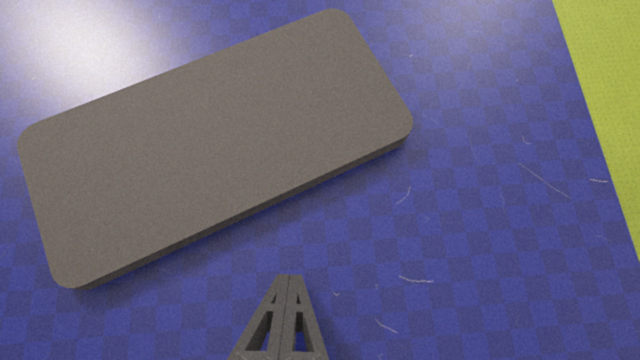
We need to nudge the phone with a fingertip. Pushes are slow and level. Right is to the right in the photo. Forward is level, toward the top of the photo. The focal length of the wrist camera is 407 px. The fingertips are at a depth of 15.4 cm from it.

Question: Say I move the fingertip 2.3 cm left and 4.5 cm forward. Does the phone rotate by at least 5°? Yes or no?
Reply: No
